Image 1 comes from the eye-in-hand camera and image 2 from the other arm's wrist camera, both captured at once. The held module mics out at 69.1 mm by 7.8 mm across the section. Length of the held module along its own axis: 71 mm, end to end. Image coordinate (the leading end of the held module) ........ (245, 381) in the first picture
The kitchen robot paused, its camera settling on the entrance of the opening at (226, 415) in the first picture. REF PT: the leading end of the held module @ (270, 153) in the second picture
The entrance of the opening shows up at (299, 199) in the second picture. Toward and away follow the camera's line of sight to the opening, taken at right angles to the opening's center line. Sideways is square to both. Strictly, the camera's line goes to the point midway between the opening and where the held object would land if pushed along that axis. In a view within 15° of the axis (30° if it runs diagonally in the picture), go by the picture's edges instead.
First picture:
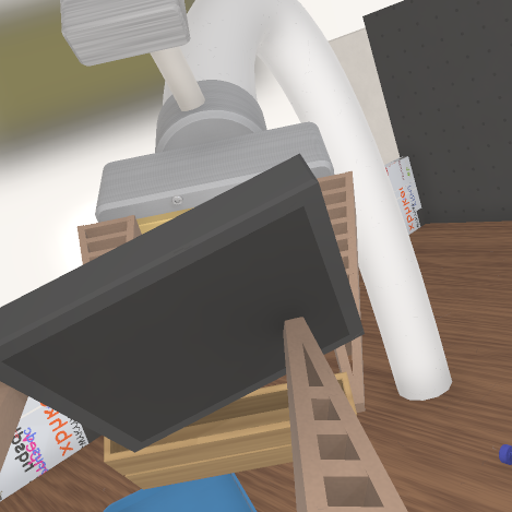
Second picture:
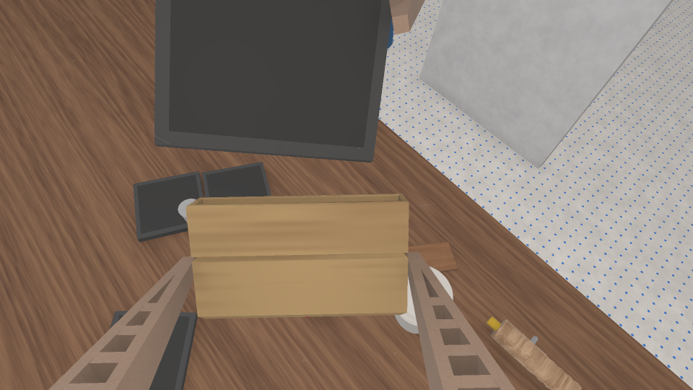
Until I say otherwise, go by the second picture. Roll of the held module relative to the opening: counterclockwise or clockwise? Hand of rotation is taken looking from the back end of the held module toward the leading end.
Counterclockwise
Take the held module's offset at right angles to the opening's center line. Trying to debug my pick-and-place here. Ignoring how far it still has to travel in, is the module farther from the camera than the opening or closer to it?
Closer
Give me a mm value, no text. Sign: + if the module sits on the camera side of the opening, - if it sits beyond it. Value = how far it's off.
1.6
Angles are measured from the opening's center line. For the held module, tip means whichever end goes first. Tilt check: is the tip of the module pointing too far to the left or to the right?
left
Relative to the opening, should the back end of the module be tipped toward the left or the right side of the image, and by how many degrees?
Toward the left side, 7 degrees
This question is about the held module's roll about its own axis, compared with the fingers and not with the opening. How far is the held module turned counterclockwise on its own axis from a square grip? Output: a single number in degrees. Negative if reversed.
23
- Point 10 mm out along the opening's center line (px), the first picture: (220, 405)
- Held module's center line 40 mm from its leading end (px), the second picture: (279, 25)
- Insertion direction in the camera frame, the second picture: [0.02, 0.98, 0.22]
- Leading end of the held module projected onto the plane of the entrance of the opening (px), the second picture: (273, 201)
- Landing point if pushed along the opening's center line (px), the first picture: (253, 400)
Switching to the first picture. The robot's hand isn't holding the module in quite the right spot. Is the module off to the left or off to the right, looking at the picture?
It's off to the right.
